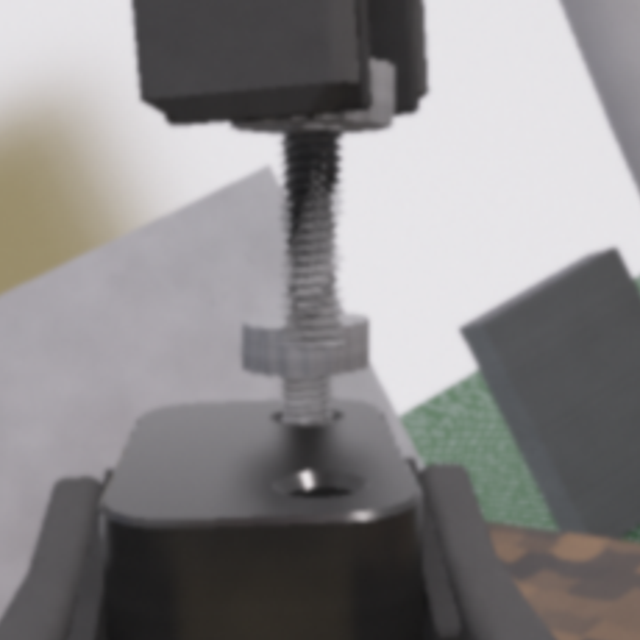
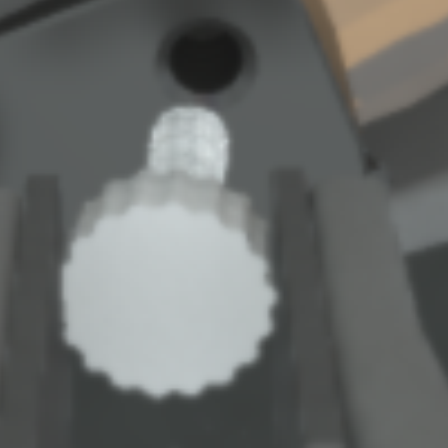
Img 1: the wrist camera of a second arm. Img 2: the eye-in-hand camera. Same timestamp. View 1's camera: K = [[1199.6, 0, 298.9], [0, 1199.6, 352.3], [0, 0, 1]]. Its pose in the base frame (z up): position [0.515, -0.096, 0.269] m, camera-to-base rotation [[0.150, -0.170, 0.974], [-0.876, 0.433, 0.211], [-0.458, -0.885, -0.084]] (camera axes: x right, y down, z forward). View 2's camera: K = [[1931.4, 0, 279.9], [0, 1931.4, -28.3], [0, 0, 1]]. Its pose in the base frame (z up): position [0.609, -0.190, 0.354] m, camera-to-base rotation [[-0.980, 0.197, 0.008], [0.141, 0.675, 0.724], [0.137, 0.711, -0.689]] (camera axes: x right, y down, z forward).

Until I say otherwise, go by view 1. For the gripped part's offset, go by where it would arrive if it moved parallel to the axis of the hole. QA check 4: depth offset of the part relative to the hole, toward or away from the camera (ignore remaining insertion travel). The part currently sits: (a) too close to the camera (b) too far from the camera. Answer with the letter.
b
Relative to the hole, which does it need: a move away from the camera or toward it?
toward
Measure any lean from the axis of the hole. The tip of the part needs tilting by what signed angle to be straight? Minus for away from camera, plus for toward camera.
-5°
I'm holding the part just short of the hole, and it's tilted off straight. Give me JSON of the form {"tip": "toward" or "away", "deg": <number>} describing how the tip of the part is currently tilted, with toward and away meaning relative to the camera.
{"tip": "toward", "deg": 5}
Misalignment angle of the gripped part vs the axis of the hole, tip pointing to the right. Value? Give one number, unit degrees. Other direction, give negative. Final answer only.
-1
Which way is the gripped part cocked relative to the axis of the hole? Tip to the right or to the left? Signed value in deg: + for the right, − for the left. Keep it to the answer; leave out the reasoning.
-1
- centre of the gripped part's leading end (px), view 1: (312, 346)
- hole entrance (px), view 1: (320, 484)
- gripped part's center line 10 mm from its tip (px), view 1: (311, 233)
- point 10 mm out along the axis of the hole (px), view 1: (317, 374)
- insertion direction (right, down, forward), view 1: [0.03, 0.99, 0.17]
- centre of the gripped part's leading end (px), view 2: (190, 139)
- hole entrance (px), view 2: (206, 65)
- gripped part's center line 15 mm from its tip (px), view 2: (175, 232)
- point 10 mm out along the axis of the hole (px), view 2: (209, 115)
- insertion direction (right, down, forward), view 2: [-0.06, -0.34, 0.94]
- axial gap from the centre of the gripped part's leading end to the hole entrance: 12 mm
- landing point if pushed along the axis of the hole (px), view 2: (187, 76)
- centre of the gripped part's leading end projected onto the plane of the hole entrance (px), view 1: (315, 478)
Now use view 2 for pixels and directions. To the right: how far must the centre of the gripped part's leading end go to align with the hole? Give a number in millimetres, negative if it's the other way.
+2
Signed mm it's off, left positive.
2 mm
